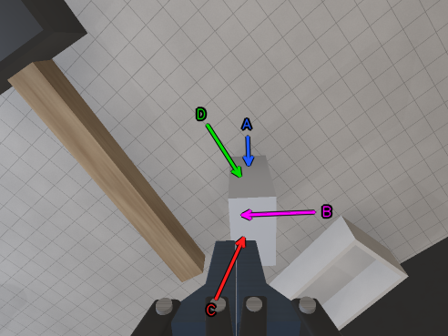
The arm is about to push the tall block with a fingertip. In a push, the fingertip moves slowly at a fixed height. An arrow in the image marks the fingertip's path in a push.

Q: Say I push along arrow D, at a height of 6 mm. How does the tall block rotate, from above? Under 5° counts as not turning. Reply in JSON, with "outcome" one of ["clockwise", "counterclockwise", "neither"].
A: {"outcome": "neither"}

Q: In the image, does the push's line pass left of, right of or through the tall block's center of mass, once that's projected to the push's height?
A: Through it
